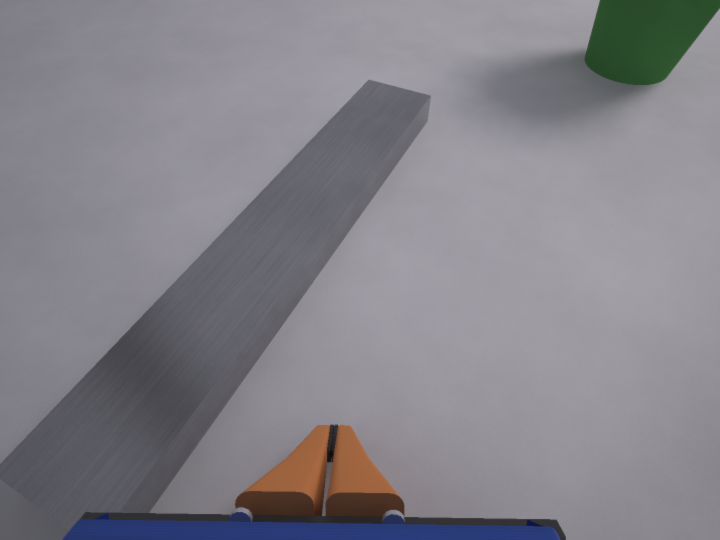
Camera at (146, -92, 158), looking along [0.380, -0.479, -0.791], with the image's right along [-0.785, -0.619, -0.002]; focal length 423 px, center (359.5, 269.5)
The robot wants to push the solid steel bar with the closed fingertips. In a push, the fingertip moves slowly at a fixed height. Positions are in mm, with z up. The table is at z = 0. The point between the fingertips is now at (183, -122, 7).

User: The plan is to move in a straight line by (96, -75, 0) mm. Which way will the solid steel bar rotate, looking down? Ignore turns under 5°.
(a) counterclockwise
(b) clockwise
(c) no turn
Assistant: c

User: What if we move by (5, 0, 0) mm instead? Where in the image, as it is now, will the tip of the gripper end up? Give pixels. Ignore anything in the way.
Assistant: (322, 420)

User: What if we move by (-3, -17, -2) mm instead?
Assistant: (369, 399)

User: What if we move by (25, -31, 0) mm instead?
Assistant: (336, 329)
